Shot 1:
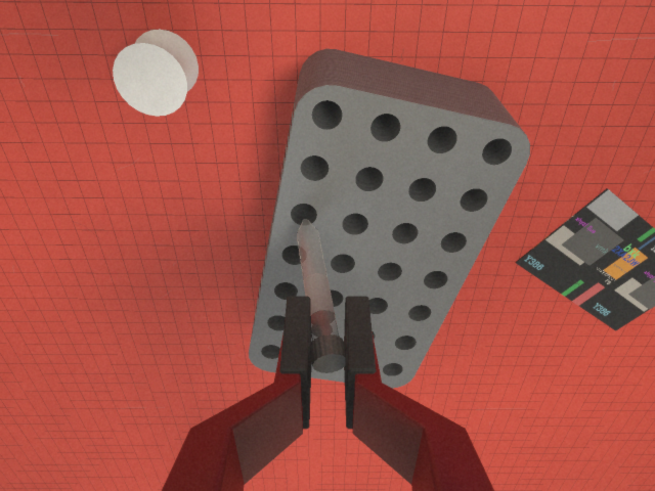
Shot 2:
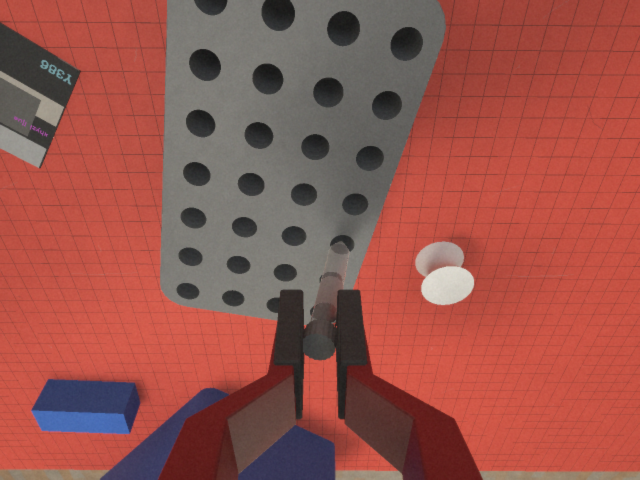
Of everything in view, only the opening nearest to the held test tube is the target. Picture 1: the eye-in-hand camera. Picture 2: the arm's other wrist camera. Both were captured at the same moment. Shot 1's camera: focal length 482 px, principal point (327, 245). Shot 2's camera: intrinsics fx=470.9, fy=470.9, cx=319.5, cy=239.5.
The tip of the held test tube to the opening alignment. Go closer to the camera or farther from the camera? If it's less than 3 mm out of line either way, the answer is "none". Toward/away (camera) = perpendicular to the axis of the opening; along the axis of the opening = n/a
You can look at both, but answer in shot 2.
none
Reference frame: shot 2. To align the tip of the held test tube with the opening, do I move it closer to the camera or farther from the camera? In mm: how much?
2 mm farther
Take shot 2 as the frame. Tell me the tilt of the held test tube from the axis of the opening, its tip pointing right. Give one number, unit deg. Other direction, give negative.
8
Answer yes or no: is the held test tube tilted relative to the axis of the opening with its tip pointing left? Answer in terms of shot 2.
No
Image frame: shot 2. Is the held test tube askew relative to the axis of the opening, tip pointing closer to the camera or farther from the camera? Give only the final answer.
Farther
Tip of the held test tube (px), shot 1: (305, 220)
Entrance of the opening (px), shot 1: (303, 214)
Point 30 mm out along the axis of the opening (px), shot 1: (300, 265)
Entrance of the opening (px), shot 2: (342, 244)
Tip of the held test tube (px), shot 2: (341, 243)
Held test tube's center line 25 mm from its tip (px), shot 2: (333, 277)
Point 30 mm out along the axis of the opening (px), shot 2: (345, 296)
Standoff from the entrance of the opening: 1 mm
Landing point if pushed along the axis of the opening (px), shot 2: (340, 241)
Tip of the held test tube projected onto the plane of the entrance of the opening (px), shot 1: (305, 218)
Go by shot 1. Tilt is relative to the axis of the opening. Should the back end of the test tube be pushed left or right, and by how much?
Left, 9°
